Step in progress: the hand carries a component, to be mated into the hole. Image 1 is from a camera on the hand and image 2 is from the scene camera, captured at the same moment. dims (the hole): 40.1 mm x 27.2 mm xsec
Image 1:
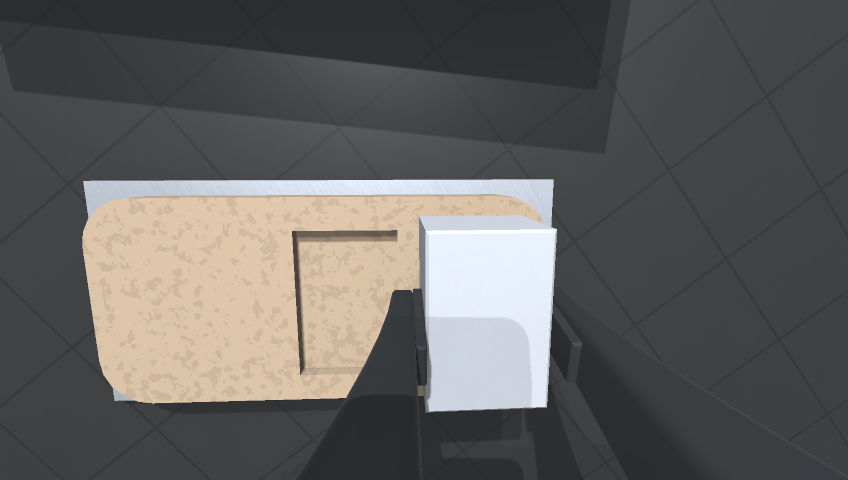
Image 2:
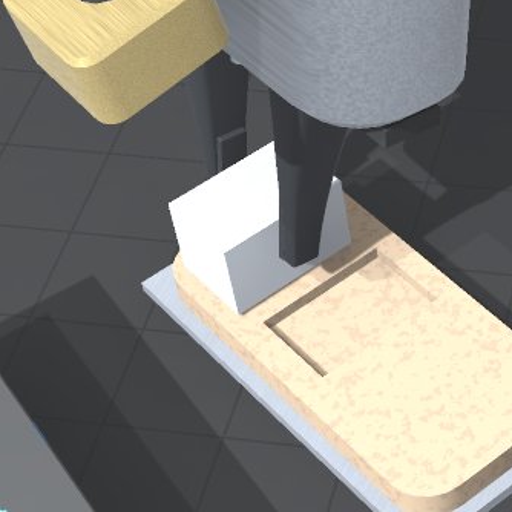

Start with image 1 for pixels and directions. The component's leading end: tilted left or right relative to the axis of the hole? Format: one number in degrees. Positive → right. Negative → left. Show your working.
Leading end at (468, 288)
20 mm back along its center line: (484, 314)
If it were straight, that would be at (482, 314)
The difference has a component of 1.5 px right
At about 4.49 px/mm, that's 1.5 / 4.49 = 0.3 mm
Its tail end leans asin(0.3 / 20) = 1° that way, so its leading end points left
Final answer: -1

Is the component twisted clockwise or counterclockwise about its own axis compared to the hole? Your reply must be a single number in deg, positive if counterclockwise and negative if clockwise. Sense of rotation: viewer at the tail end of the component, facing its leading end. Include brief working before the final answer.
Across its leading end, its midline runs from (421, 289) to (514, 287)
Matched to the hole, that would run from (421, 289) to (514, 287)
So it's rolled about 0°
Final answer: 0

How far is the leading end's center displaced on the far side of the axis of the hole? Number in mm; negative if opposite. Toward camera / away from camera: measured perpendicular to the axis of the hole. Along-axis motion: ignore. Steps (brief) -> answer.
Image 1: leading end at (468, 288), hole at (347, 304)
Image 2: leading end at (268, 255), hole at (350, 310)
Let g be the gap along the axis, d the offset away from image 1's camera, and s the offset to the right in image 1
s ≈ 32.6 mm
In image 1 it looks -15.7 mm out along the axis: 0.35 g + 0.85 d - 0.39 s = -15.7
In image 2 it looks 19.6 mm out along the axis: 0.67 g + 0.39 d + 0.63 s = 19.6
Solving: g = 0.8 mm, d = -3.9 mm
Final answer: -3.9

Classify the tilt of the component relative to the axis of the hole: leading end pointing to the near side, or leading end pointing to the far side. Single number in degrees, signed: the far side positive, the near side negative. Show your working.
If it were straight, the component would be seen about 19° from end-on
It's seen about 20° from end-on
Its tail end leans 20 - 19 = 1° to the far side, so its leading end points to the near side
Final answer: -1

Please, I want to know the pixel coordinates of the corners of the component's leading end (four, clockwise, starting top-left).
(421, 218), (517, 217), (512, 353), (421, 356)

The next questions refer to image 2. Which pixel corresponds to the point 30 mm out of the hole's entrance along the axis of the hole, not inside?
(337, 236)

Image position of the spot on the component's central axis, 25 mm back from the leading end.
(254, 192)

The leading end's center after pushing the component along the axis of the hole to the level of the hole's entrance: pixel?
(268, 256)

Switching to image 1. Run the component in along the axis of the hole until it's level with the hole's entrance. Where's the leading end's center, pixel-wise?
(468, 287)
